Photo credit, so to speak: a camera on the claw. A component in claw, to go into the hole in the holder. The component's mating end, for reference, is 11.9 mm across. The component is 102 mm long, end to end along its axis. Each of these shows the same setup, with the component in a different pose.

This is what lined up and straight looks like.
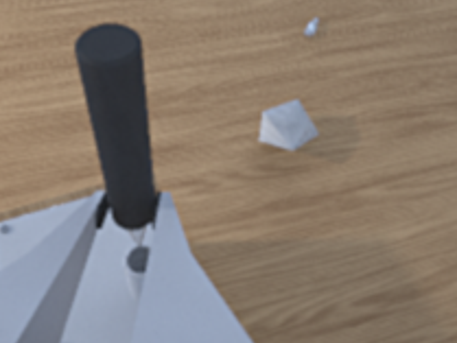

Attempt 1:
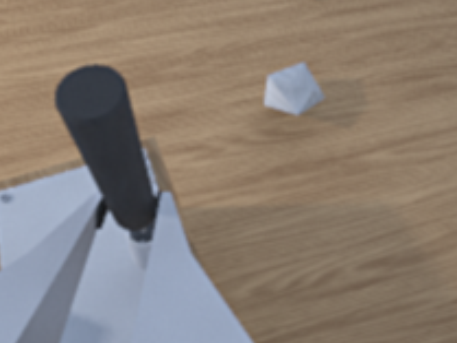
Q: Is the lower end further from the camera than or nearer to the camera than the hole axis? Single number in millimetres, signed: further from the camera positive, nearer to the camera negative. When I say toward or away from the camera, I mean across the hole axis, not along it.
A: -1

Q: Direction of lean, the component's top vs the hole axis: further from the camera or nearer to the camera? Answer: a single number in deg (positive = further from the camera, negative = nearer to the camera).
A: -6
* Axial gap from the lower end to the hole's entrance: 3 mm

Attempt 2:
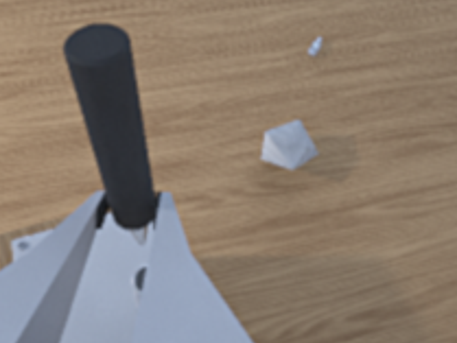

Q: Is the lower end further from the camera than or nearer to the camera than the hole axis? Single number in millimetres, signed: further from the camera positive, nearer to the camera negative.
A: -2

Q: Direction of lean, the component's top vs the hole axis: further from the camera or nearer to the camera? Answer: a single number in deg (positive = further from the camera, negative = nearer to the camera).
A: 1
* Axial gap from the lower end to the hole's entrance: 39 mm

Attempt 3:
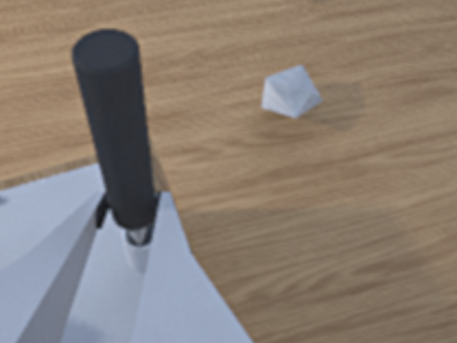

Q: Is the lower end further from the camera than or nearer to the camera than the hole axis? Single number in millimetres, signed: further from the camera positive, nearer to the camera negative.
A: -4

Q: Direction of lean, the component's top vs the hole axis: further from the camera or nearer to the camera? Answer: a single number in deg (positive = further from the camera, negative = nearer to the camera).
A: 3
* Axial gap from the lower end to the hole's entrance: 1 mm
